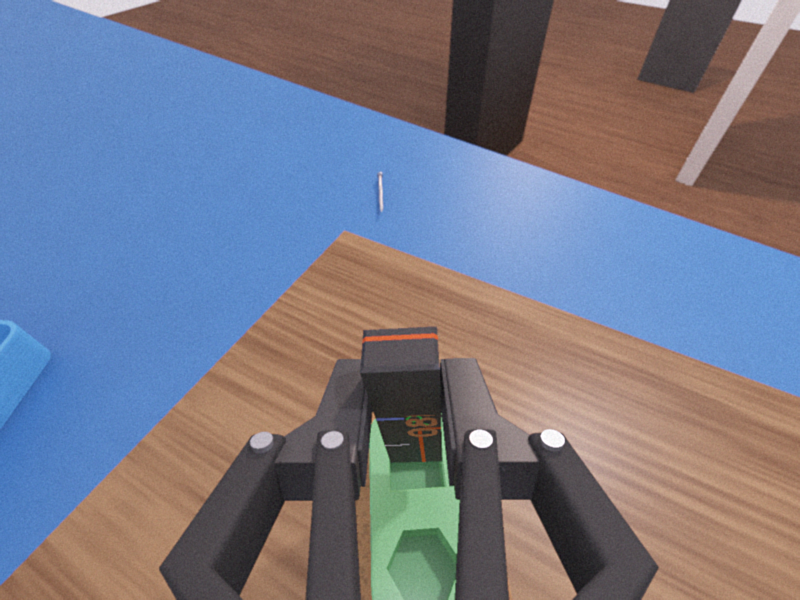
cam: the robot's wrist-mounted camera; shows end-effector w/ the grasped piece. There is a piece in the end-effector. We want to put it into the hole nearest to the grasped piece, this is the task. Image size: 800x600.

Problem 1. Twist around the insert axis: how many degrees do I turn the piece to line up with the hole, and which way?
4°, counterclockwise
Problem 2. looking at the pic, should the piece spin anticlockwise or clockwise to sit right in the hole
anticlockwise
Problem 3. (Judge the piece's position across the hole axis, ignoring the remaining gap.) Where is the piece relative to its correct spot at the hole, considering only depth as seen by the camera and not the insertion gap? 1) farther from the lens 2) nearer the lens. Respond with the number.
1
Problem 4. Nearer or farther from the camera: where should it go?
nearer
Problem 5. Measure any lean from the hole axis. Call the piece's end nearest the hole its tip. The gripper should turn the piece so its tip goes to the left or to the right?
So the tip goes to the left.
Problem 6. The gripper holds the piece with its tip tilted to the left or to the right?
The tip is tilted to the right.
